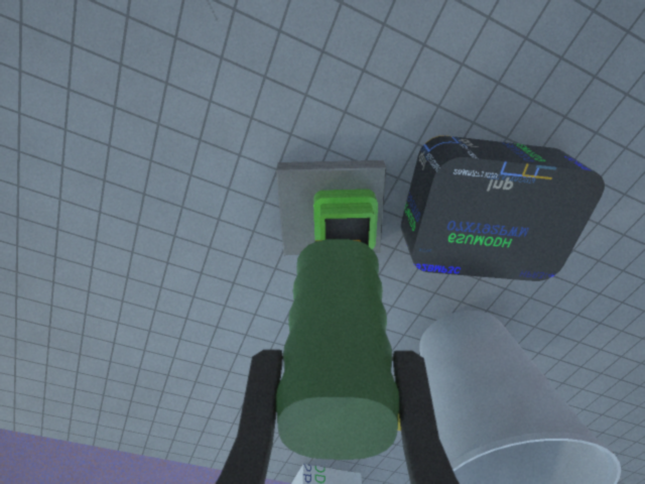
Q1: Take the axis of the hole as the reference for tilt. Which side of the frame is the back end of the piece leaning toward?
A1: Left
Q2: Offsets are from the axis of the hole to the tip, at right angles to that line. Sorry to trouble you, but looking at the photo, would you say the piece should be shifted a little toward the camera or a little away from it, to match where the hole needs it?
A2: toward
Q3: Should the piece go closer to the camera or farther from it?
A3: Closer
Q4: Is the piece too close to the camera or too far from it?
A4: Too far
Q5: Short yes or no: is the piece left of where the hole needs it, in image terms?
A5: Yes
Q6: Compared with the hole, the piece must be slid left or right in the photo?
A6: Right
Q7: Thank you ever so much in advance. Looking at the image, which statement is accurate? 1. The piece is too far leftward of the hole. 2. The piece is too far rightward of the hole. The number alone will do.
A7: 1
